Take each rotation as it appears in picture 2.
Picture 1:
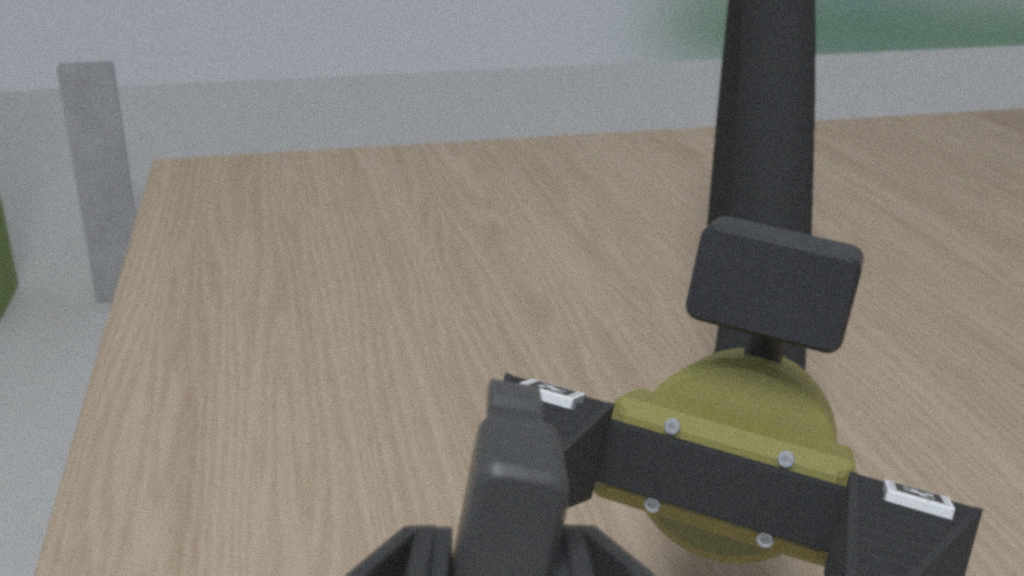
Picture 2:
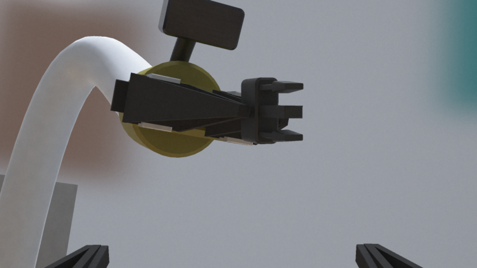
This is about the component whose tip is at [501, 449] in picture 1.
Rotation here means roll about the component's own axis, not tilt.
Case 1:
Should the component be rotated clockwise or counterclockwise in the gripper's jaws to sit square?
Clockwise

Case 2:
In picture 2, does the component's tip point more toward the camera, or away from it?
Toward
